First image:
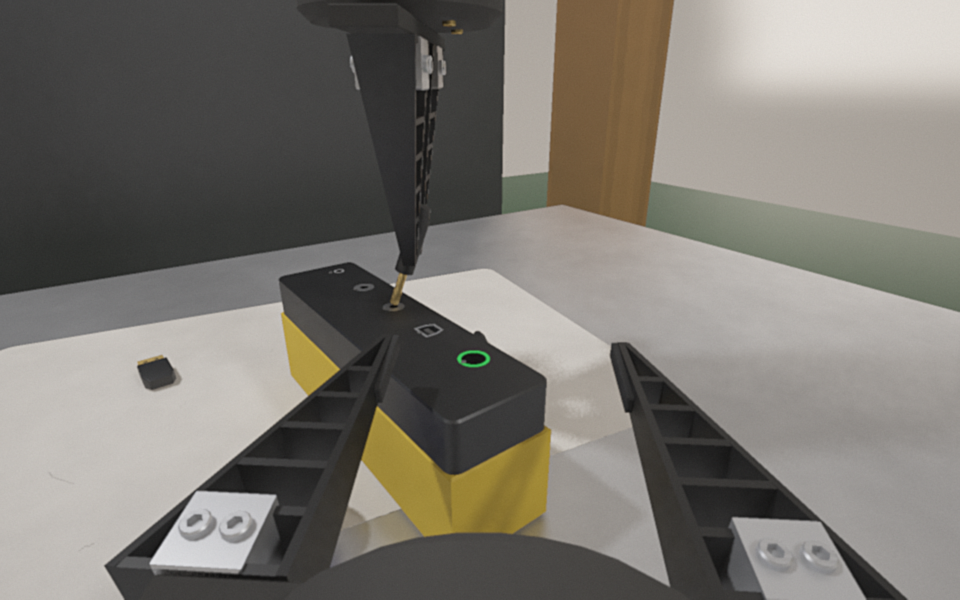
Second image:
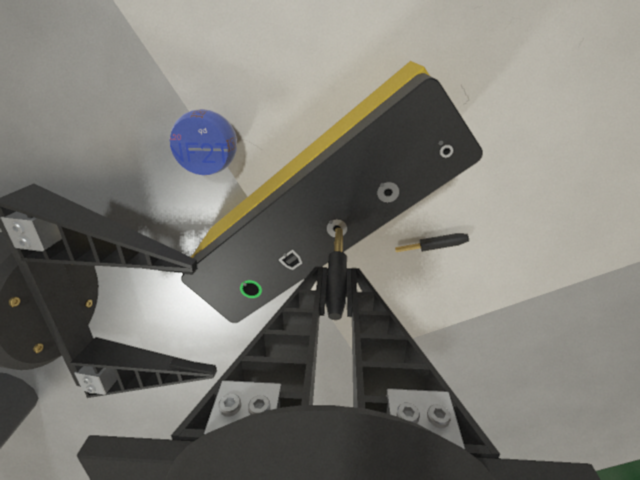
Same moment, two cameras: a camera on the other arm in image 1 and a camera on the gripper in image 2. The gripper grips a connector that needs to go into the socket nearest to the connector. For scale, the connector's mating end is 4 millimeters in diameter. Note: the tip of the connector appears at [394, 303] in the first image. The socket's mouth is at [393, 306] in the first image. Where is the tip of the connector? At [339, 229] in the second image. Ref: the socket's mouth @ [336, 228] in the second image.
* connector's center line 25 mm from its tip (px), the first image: [408, 257]
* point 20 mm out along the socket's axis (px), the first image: [390, 267]
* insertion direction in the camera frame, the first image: [0.00, 0.92, 0.39]
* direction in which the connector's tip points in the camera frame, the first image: [-0.33, 0.86, 0.40]
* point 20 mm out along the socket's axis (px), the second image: [336, 248]
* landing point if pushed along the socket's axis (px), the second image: [339, 228]
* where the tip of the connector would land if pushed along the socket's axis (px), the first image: [394, 305]
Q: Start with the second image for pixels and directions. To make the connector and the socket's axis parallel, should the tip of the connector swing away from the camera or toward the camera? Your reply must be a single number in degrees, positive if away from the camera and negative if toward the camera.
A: 19
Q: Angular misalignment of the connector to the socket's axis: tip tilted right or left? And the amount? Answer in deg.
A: right, 1°
